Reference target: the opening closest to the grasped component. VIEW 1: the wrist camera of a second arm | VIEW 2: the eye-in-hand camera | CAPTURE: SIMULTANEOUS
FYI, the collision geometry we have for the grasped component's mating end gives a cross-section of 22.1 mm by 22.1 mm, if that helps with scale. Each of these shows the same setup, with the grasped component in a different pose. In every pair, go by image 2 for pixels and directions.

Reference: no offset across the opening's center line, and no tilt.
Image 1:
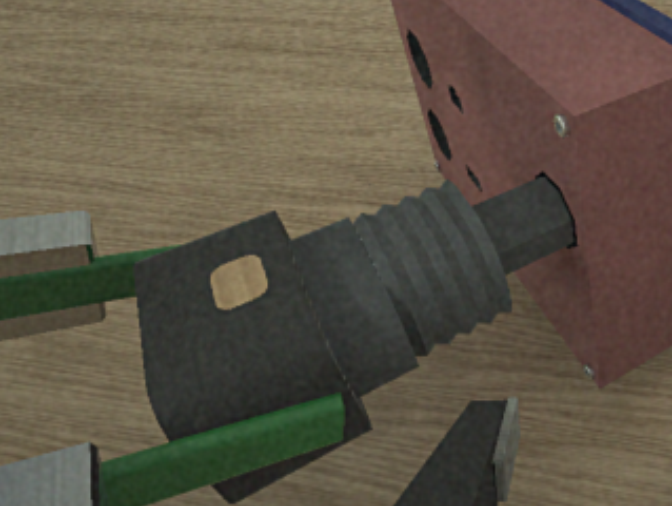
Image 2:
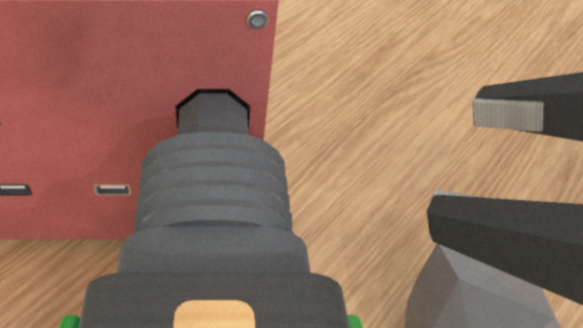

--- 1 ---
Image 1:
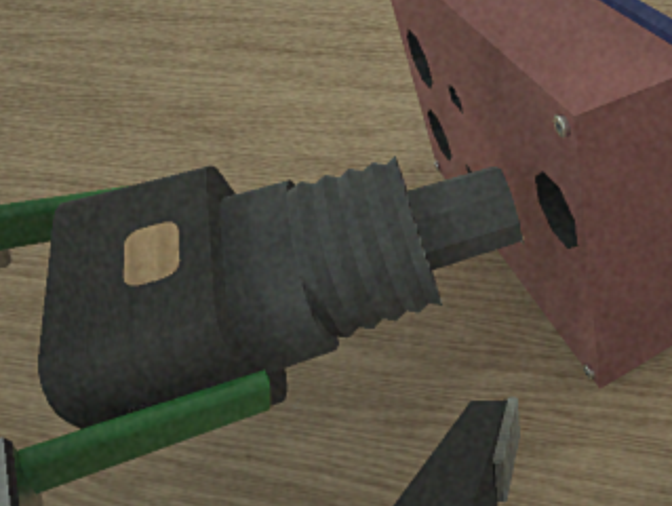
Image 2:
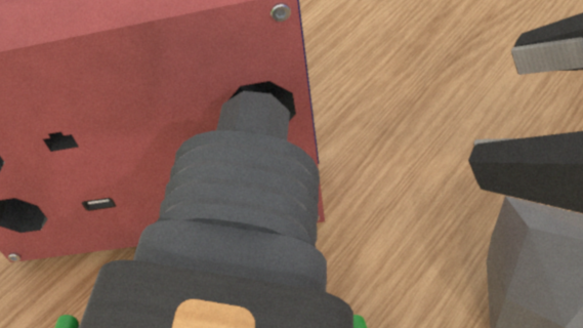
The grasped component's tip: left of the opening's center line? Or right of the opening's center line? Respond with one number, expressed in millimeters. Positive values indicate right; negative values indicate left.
-1.9
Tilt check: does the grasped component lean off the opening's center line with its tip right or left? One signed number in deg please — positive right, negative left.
10.1
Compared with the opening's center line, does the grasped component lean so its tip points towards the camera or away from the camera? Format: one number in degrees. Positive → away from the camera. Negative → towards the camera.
-1.4
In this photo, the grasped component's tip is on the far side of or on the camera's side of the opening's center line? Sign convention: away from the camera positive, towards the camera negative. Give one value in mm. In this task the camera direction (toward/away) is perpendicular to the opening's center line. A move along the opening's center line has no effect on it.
-9.5

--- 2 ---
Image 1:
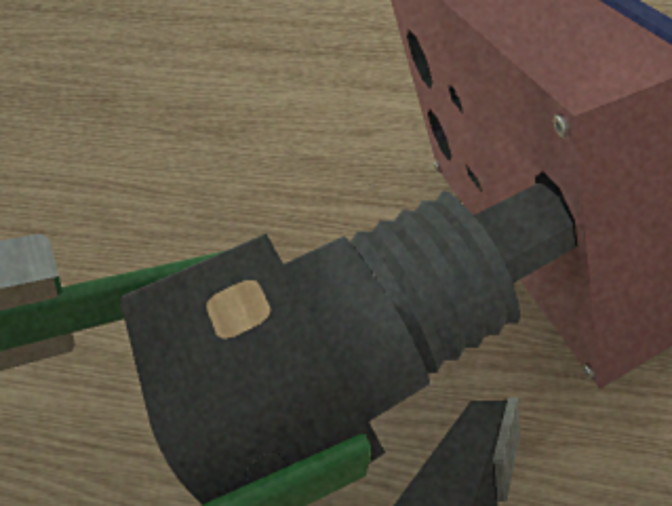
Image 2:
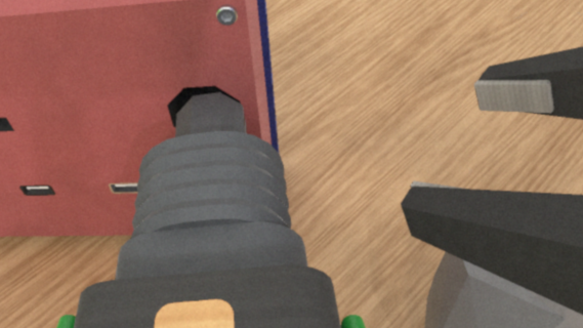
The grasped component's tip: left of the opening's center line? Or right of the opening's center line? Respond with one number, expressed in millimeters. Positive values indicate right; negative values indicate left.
2.2
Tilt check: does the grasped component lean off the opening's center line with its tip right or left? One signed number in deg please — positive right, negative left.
-4.9
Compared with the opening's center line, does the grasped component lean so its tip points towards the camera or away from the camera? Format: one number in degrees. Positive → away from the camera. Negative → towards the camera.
1.5
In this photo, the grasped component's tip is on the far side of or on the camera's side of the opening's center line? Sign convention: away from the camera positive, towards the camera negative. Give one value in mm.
-0.8
